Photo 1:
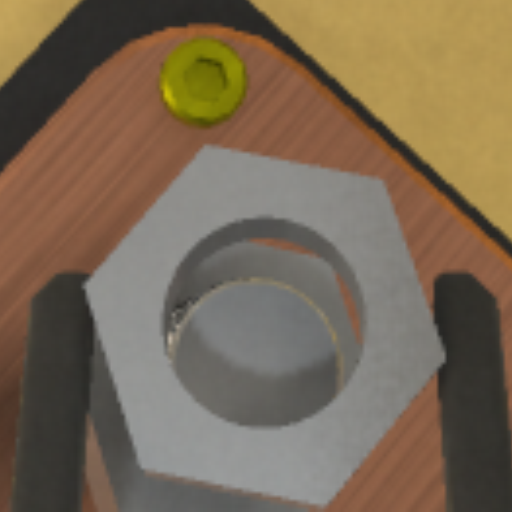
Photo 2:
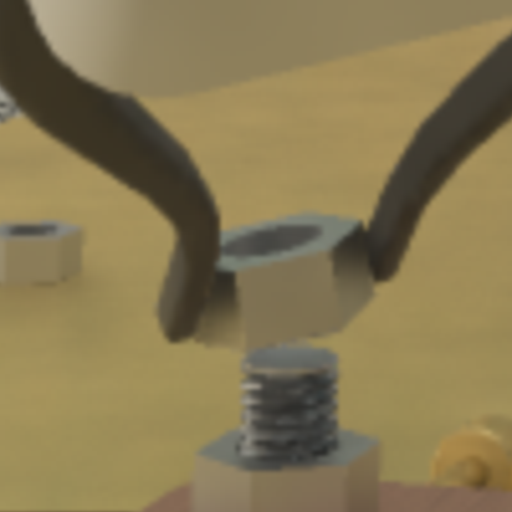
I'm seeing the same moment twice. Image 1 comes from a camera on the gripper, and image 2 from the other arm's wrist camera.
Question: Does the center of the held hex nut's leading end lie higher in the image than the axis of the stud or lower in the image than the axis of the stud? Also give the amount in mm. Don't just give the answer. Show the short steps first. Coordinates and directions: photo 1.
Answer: Leading end at (264, 337), stud at (257, 369)
Gap along the axis ≈ 3.4 mm
Pushed straight on, it lands at (252, 343)
Its miss has a component of 25.4 px toward the top of the picture
Scale that way ≈ 19.26 px/mm
Offset = 25.4 / 19.26 = 1.3 mm
=> higher, 1.3 mm

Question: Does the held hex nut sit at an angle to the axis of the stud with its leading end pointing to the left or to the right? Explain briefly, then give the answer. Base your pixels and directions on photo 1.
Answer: Leading end at (264, 337)
10 mm back along its center line: (264, 318)
If it were straight, that would be at (302, 316)
The difference has a component of 37.5 px to the left
At about 19.79 px/mm, that's 37.5 / 19.79 = 1.9 mm
Its rear end leans asin(1.9 / 10) = 11° that way, so its leading end points to the right
=> right
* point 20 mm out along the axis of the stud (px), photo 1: (336, 330)
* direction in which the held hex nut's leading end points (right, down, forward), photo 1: [0.00, 0.36, 0.93]
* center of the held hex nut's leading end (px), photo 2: (285, 321)
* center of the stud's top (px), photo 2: (290, 356)
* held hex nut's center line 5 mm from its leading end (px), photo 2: (277, 273)
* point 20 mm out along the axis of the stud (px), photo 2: (295, 159)
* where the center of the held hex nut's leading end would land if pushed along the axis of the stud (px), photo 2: (284, 354)

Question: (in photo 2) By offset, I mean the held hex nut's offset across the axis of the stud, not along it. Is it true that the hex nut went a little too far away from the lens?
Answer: Yes
